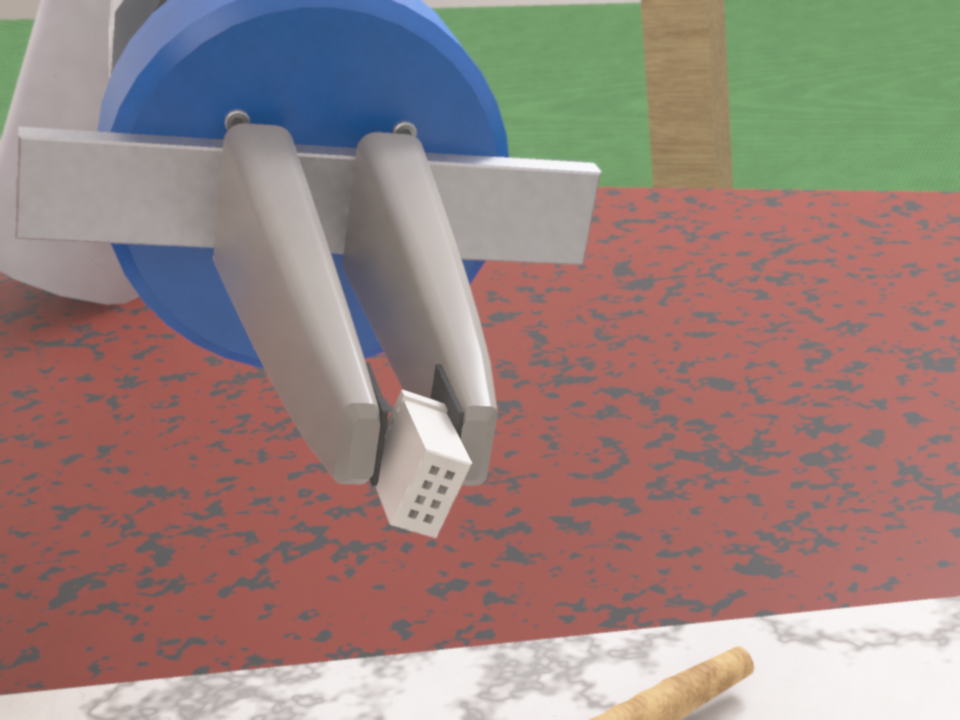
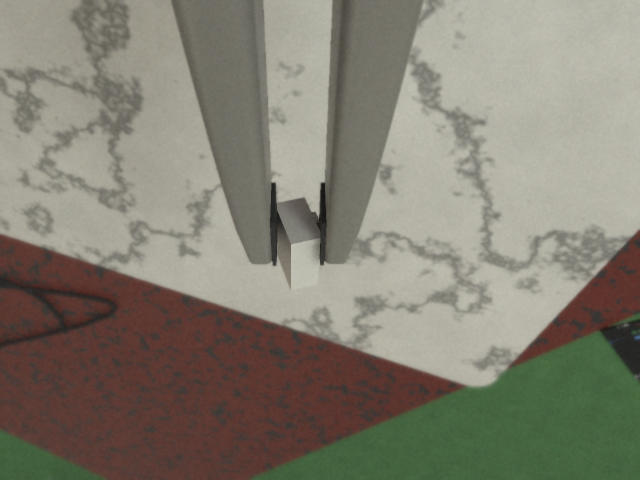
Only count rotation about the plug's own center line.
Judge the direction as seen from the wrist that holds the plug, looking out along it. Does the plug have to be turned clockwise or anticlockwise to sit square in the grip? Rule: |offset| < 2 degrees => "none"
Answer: clockwise
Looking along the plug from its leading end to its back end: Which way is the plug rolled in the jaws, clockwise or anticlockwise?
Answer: clockwise
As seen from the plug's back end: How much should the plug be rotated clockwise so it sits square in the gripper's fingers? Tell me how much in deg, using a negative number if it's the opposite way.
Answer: 17
